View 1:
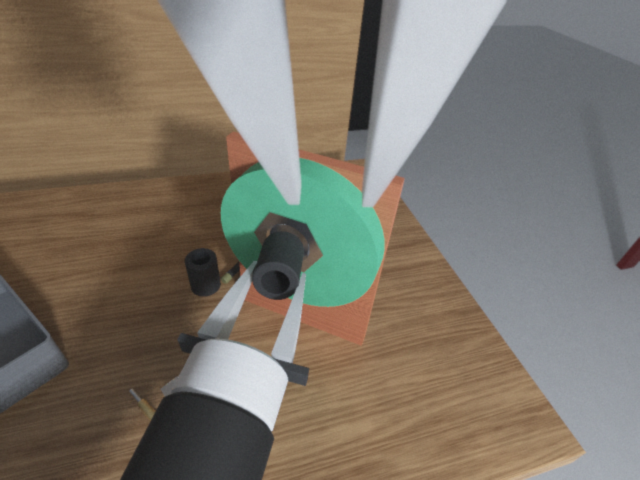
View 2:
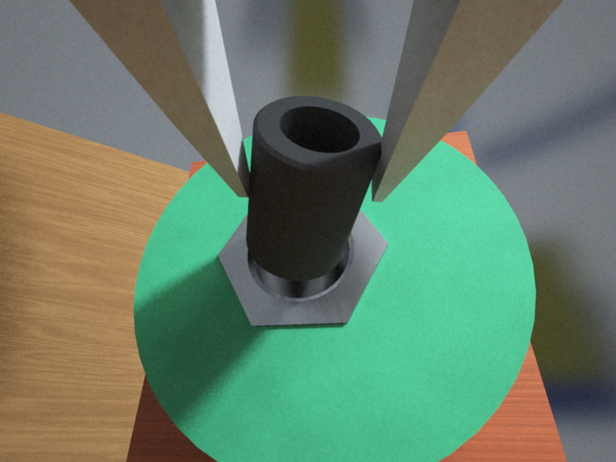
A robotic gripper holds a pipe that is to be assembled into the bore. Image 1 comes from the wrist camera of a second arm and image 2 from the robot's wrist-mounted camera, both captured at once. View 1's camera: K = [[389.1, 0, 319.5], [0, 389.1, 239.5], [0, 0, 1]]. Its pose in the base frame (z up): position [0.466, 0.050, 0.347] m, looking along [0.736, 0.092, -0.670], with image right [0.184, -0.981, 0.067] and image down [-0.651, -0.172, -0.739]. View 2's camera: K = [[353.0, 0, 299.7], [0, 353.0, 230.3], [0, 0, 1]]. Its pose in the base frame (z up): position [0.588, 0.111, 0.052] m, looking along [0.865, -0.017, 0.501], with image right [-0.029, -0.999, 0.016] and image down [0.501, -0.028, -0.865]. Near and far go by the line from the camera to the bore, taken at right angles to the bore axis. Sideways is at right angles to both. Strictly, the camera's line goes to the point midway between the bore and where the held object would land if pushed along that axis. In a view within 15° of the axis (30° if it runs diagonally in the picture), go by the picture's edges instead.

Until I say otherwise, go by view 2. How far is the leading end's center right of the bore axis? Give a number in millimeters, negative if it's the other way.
-0.2

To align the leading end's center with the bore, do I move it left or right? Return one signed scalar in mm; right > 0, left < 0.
0.2

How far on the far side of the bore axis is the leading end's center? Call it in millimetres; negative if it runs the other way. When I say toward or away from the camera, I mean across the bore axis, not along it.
0.0

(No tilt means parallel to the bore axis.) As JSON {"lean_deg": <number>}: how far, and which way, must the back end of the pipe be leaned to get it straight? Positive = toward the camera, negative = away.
{"lean_deg": 4.7}

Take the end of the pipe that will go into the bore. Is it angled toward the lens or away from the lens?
Toward the lens

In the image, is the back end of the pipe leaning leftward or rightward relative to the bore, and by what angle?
Rightward, 21.7°

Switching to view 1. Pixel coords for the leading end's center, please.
[283, 249]

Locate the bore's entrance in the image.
[287, 243]

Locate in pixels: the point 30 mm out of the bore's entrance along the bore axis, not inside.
[271, 265]

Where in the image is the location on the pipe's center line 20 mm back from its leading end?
[280, 262]

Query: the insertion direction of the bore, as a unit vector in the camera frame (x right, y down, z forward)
[0.38, -0.60, 0.70]

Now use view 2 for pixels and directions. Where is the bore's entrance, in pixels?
[299, 249]

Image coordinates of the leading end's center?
[295, 239]

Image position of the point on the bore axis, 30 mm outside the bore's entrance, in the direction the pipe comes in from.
[282, 206]

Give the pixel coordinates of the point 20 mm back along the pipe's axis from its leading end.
[303, 200]

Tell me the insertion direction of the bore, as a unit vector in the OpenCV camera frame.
[0.18, 0.50, 0.85]

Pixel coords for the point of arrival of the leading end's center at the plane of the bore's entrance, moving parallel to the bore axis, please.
[299, 249]

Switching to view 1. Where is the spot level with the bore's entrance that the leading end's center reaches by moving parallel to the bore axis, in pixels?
[287, 243]
